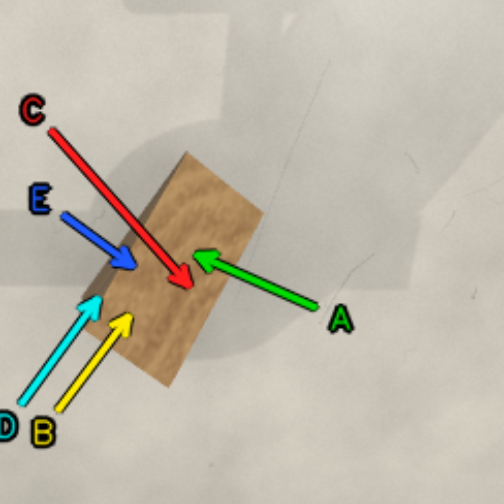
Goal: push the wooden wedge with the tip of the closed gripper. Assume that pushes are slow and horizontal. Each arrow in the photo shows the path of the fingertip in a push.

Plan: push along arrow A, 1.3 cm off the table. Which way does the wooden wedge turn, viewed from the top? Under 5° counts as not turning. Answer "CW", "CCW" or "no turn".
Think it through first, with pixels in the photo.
The push goes from (314, 307) to (197, 254).
In the photo, it goes mostly left.
The center of mass is at (159, 284).
The push's line passes above the center of mass.
Pushing left, above the center of mass, turns it counterclockwise.
Answer: CCW
